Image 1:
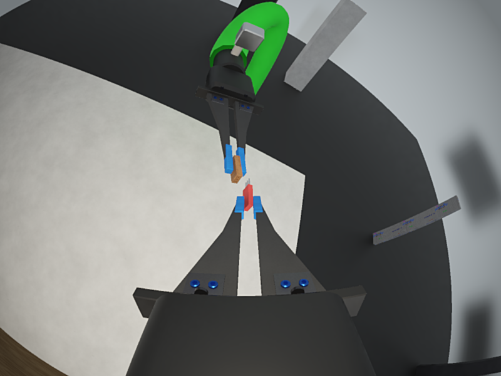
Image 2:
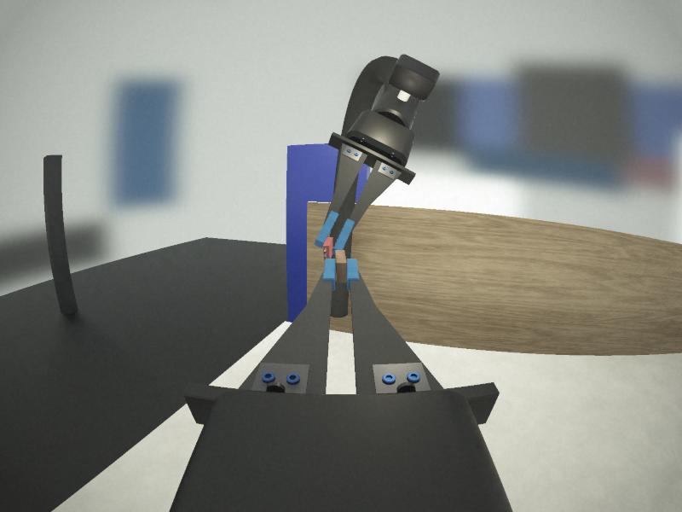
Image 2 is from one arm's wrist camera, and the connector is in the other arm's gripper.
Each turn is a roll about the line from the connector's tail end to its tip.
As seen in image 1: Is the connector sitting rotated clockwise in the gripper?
yes
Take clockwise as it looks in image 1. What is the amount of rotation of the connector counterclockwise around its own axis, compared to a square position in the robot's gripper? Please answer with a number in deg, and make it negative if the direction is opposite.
-27
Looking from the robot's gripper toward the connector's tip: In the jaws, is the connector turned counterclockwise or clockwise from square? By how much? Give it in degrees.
clockwise, 27°
